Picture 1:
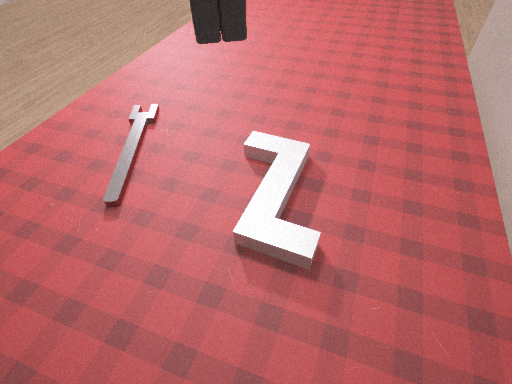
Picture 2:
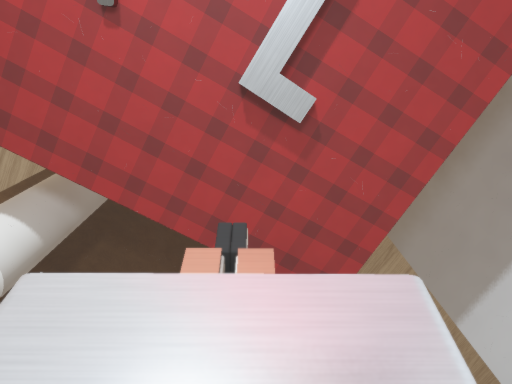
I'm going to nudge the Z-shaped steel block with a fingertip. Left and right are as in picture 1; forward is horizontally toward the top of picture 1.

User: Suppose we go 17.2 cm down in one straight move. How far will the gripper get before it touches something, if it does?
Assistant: All the way
